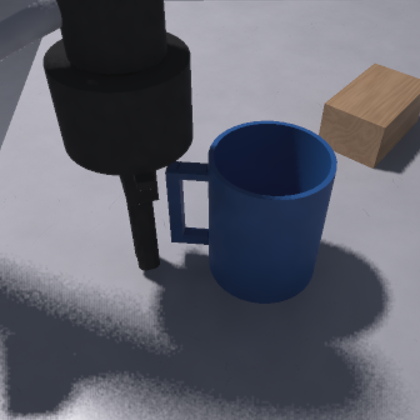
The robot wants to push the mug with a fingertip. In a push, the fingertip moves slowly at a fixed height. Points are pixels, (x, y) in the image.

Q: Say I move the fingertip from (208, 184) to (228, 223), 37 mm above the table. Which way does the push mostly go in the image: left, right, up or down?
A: down

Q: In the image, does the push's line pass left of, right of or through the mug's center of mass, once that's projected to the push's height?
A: Left of it

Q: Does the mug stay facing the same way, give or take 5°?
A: No.
